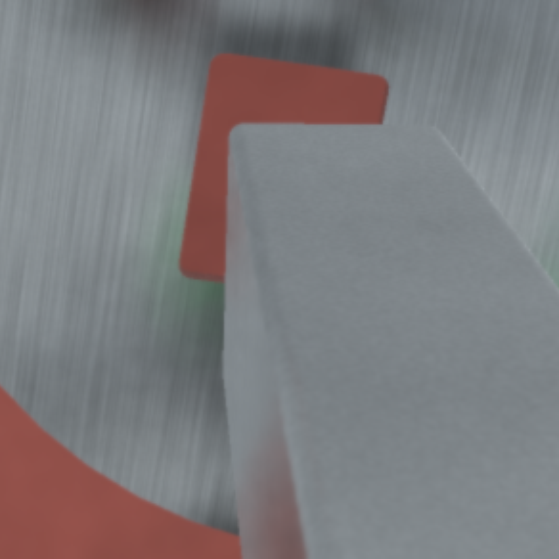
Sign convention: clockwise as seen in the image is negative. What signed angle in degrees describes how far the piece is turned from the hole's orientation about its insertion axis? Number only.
8

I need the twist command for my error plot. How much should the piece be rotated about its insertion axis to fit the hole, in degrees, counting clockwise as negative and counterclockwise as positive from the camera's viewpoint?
-8°

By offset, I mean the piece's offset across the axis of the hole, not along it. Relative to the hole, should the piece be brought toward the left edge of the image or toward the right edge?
It should be brought toward the left edge.

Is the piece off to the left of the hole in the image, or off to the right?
It's off to the right.

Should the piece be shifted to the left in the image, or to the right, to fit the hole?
It should be shifted to the left.
